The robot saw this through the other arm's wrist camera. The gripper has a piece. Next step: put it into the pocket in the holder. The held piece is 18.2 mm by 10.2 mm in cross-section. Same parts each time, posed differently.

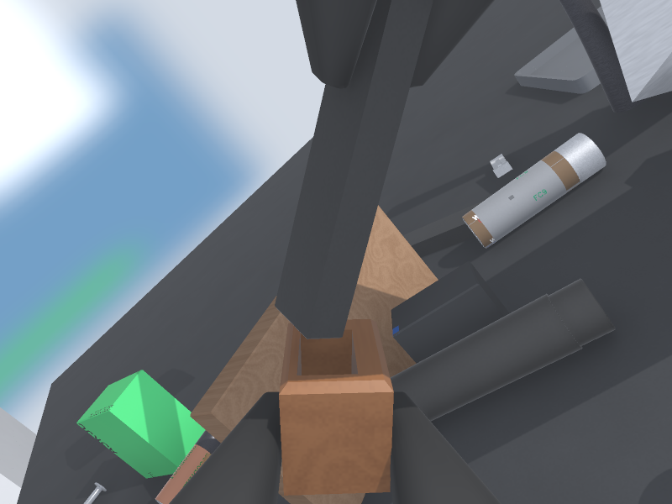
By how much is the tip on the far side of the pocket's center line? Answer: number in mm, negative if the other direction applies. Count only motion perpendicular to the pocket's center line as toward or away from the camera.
-2.0
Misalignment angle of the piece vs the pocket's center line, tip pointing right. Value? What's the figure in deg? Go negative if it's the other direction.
-14
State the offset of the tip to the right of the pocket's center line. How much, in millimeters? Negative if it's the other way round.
-5.0
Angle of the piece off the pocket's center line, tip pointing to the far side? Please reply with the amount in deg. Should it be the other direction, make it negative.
-4
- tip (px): x=306, y=322
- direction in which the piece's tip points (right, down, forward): [-0.24, 0.94, 0.23]
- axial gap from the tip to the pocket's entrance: 9.4 mm

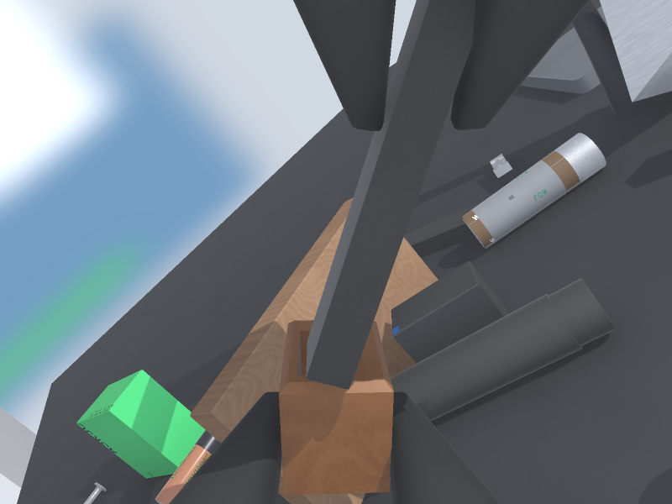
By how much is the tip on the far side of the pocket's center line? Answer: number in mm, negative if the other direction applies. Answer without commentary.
-10.1
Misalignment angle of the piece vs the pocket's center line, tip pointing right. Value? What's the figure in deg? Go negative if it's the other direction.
-17
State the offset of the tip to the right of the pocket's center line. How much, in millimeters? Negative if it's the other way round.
-0.2
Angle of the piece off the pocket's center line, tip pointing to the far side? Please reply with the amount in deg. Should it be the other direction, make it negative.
-2
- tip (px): x=326, y=365
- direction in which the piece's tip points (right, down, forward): [-0.29, 0.92, 0.26]
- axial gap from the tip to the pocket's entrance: 1.9 mm

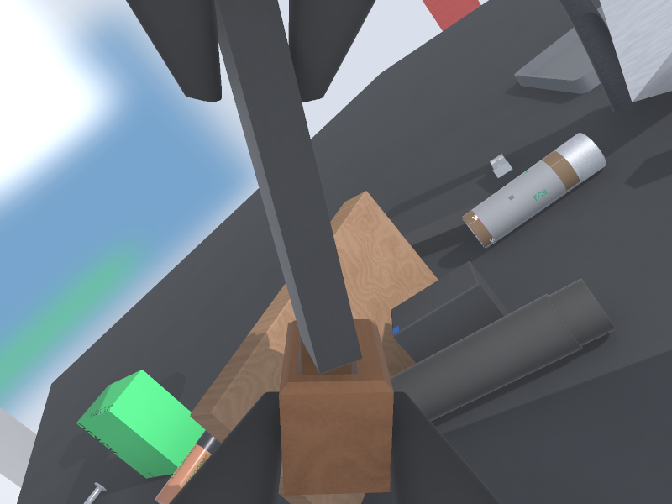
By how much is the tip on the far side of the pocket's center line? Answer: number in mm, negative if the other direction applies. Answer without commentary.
-10.4
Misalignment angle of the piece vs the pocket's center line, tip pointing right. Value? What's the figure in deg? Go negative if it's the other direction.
12
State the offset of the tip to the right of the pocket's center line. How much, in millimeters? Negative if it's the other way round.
0.9
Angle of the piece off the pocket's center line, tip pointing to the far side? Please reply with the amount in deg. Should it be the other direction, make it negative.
0
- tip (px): x=330, y=349
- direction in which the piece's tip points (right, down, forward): [0.22, 0.92, 0.32]
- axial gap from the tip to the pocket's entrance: 6.3 mm

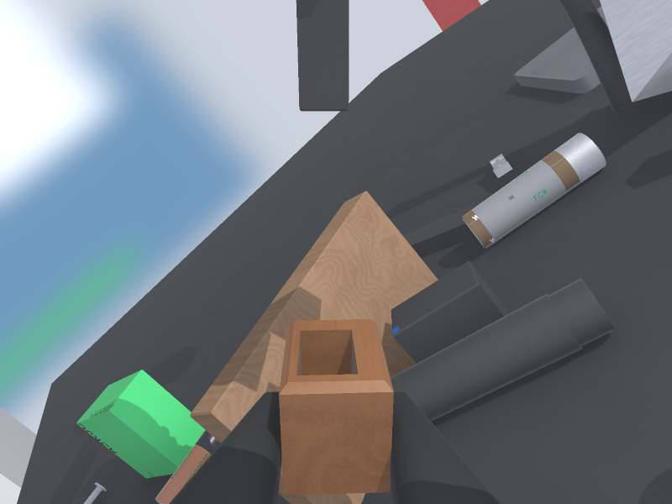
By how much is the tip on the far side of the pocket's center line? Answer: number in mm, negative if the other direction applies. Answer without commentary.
0.0
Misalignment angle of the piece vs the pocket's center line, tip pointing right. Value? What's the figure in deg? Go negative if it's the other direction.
0
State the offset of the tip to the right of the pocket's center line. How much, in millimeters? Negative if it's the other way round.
0.0
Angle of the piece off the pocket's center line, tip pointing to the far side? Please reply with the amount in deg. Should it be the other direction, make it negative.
0
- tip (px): x=323, y=109
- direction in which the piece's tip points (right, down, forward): [0.01, 0.95, 0.32]
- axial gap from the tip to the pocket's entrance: 61.3 mm

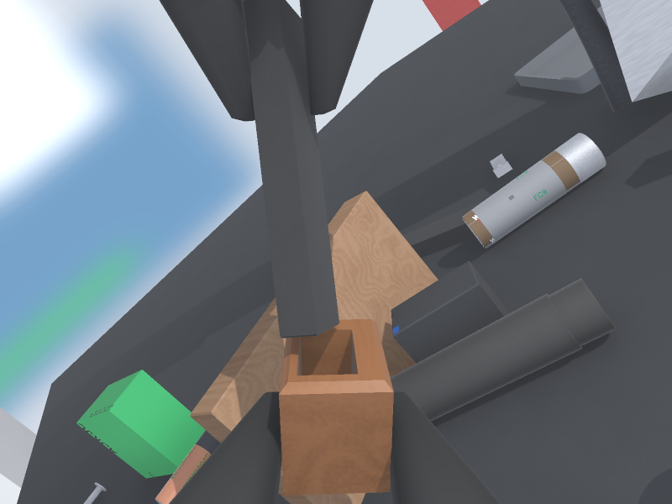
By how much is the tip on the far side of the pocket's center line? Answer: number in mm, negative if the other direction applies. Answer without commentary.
4.1
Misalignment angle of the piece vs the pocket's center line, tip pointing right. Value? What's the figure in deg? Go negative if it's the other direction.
6
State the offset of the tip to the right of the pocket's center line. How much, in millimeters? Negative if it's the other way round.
-4.0
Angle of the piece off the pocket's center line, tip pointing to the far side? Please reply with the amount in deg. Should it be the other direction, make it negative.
-20
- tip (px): x=311, y=331
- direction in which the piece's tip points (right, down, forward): [0.12, 0.99, -0.03]
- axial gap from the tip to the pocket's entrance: 3.7 mm

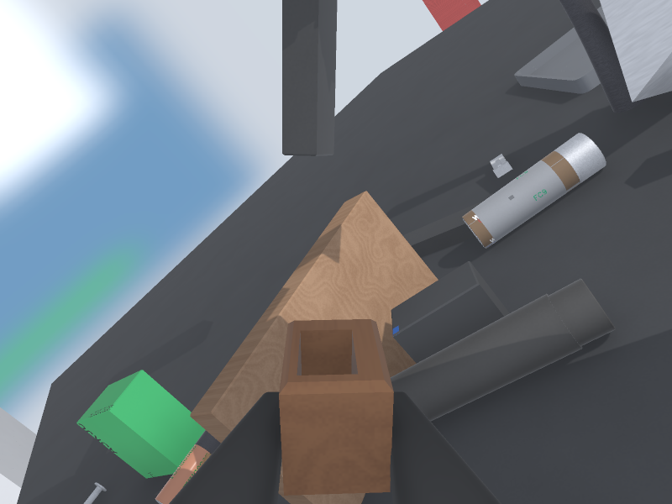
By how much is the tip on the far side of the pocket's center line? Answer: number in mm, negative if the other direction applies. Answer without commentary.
34.0
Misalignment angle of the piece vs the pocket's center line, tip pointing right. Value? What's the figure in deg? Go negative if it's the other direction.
-2
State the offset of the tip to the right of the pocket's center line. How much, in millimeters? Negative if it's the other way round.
-3.9
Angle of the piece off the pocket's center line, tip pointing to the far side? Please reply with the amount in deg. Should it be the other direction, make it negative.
-6
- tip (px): x=309, y=155
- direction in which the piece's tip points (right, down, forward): [-0.02, 0.98, 0.21]
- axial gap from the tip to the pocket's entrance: 46.7 mm

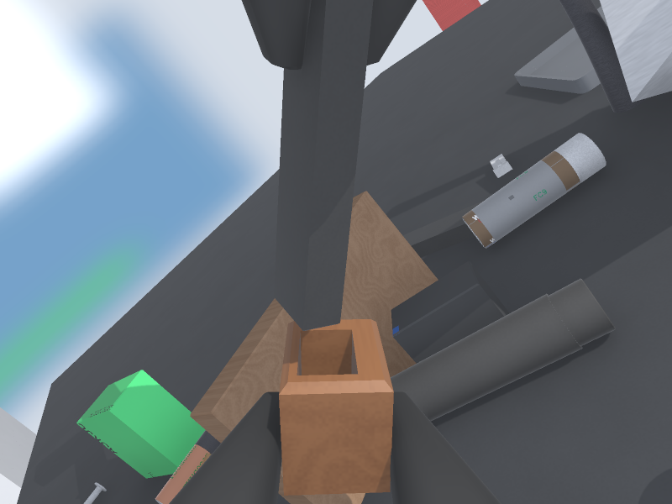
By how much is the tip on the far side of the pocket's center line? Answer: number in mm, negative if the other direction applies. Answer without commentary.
0.3
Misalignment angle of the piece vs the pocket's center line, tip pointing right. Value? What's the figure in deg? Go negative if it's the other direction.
-5
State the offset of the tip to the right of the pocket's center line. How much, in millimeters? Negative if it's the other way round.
-5.3
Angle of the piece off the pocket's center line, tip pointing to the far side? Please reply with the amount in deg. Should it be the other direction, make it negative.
3
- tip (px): x=305, y=311
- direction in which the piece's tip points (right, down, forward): [-0.09, 0.93, 0.37]
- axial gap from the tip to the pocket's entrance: 11.5 mm

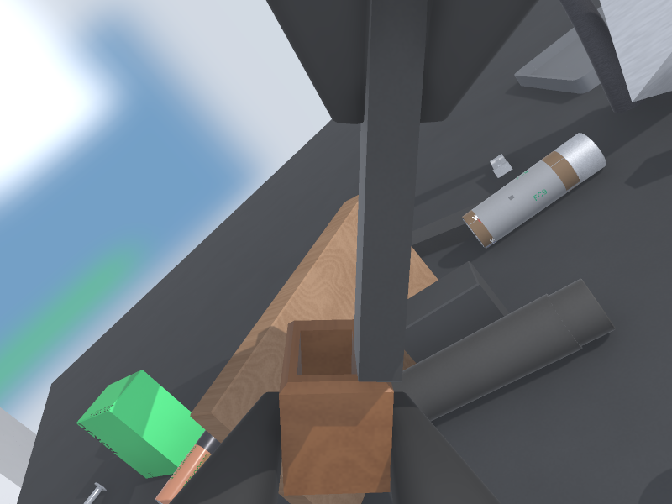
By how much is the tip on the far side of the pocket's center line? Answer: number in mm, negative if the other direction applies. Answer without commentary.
-6.5
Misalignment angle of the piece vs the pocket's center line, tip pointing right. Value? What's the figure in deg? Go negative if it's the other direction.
-1
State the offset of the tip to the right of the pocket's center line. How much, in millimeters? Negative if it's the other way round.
12.7
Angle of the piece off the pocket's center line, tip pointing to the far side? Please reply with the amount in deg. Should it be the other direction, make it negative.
0
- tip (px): x=376, y=362
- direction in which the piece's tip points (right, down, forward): [-0.02, 0.95, 0.32]
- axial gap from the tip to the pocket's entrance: 0.7 mm
